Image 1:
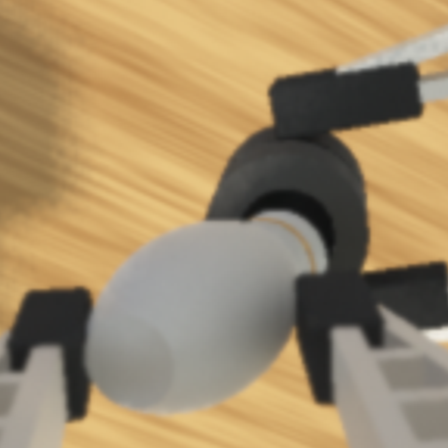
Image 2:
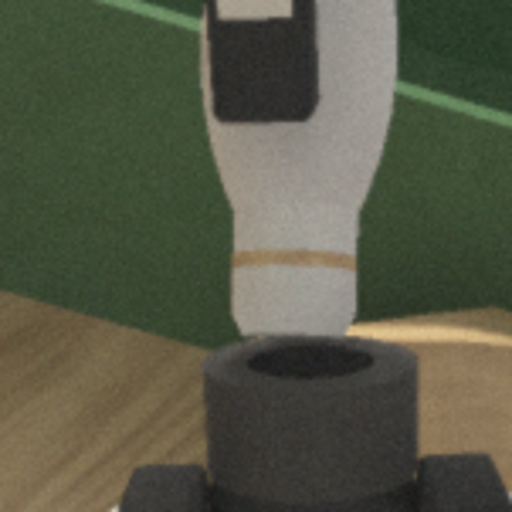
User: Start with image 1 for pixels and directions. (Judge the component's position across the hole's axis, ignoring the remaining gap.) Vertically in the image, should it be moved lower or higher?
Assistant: Higher
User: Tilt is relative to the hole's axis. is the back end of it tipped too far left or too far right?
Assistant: left
